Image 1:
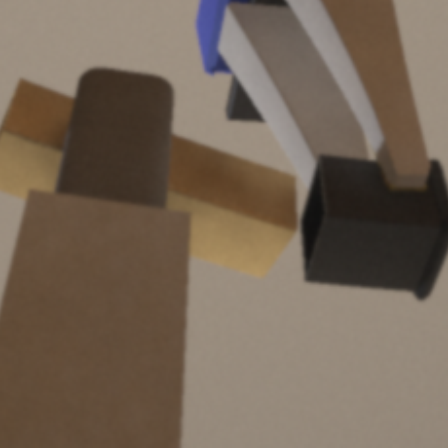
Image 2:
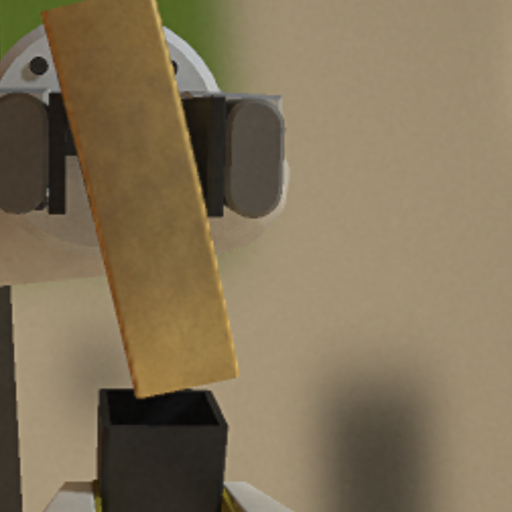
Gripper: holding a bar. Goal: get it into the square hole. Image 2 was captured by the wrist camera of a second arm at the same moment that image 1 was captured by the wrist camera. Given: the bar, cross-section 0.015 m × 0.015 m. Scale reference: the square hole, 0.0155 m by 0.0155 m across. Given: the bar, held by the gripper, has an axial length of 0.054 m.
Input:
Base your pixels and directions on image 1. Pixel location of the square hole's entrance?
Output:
[312, 217]

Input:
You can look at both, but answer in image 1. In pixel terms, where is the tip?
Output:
[278, 227]

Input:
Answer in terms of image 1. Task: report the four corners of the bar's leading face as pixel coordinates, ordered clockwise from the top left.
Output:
[295, 173], [298, 230], [261, 280], [261, 224]

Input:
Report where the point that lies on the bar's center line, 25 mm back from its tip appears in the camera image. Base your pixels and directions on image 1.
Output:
[153, 185]

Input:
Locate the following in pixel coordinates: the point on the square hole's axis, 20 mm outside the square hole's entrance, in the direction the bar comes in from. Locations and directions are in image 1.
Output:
[205, 204]

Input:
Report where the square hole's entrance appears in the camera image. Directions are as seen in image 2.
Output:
[160, 407]

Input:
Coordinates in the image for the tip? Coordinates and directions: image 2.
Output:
[184, 371]

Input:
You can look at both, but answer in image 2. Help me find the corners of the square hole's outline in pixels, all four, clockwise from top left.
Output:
[106, 390], [204, 391], [220, 425], [110, 425]

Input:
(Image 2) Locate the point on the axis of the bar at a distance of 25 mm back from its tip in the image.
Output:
[147, 206]

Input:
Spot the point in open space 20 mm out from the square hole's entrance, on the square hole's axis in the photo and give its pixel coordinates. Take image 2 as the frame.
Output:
[165, 275]

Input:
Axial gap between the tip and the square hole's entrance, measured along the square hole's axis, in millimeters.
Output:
6 mm

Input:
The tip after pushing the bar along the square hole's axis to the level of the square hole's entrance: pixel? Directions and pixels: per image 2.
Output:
[182, 408]

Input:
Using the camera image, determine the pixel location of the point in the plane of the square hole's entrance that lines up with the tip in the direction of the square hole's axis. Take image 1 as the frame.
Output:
[308, 230]

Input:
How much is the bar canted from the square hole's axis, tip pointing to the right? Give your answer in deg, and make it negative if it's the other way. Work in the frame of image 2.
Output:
+14

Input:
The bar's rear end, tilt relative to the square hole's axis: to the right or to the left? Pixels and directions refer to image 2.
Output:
Left

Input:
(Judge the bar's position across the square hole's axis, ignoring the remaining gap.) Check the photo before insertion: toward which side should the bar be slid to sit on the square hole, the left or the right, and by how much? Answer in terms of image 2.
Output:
The left, 3 mm

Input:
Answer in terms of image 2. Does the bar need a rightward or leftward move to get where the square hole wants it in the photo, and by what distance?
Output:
Leftward, 3 mm

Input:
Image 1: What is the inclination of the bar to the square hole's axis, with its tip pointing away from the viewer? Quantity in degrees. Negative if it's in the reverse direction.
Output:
+10

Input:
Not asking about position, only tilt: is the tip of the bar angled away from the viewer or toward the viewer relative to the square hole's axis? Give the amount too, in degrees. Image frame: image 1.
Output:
10° away

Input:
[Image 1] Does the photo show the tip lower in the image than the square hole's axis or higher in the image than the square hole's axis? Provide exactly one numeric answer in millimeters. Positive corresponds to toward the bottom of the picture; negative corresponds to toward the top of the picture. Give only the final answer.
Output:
+2

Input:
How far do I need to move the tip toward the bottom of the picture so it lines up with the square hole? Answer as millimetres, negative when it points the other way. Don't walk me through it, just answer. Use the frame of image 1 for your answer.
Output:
-2
